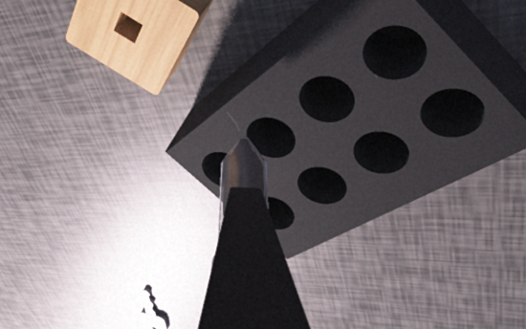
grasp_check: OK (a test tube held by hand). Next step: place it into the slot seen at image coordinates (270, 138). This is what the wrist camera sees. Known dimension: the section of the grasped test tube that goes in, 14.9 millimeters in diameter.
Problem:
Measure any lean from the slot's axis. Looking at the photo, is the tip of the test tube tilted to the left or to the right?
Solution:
To the left.
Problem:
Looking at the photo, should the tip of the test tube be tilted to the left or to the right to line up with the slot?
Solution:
To the right.
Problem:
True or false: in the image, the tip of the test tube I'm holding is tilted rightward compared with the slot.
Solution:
False
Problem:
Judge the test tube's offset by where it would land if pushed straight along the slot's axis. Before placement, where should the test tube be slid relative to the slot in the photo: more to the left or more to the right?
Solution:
It should be slid more to the right.
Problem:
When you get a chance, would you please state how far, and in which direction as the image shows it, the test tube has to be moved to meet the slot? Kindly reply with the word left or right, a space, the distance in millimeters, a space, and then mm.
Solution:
right 8.3 mm
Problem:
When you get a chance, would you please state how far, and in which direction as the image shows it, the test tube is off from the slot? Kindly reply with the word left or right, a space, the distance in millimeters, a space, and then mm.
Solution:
left 8.3 mm
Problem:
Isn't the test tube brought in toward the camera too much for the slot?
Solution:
Yes
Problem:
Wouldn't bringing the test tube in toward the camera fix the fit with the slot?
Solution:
No
